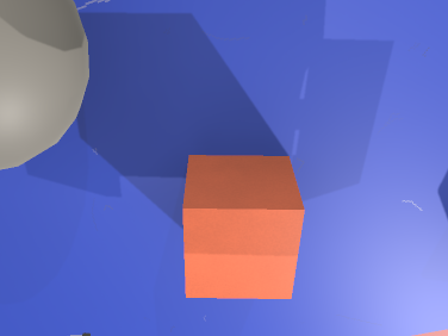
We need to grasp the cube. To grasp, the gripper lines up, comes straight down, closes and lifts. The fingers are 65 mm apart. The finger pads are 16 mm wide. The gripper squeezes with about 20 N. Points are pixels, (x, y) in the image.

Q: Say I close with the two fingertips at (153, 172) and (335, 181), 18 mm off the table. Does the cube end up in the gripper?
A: Yes.
